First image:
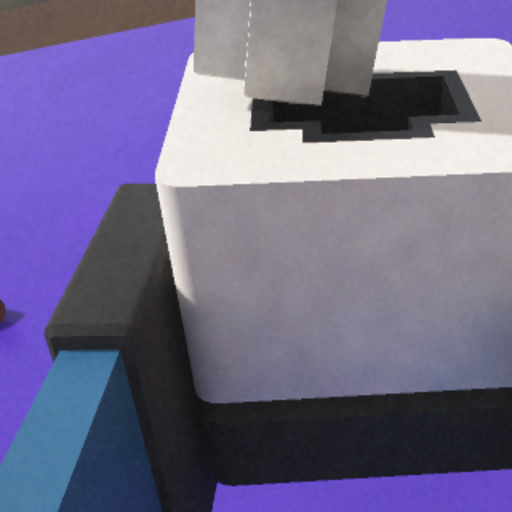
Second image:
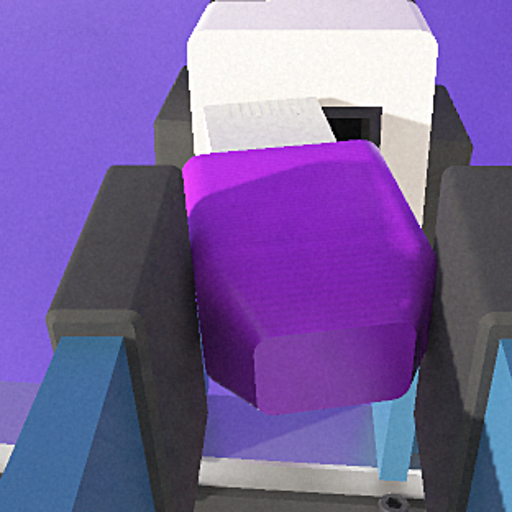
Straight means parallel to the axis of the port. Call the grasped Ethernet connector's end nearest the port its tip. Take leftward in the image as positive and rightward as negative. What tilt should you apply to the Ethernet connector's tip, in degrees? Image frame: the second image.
-11°
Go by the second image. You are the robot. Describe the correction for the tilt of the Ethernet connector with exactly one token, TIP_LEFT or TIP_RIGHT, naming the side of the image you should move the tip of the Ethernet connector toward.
TIP_RIGHT
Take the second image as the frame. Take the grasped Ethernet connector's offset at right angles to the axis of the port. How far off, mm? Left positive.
6 mm
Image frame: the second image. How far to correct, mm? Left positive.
-6 mm
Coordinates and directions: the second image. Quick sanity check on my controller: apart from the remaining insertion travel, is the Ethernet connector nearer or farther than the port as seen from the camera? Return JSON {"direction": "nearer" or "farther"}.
{"direction": "nearer"}
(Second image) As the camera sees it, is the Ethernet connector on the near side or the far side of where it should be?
the near side
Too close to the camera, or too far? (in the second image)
Too close.
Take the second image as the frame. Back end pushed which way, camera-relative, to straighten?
Toward the camera.
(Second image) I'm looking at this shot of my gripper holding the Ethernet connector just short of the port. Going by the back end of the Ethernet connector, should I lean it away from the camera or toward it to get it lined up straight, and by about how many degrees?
Toward the camera, 6°
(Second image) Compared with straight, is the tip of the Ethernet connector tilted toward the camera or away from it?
The tip is tilted 6° toward the camera.
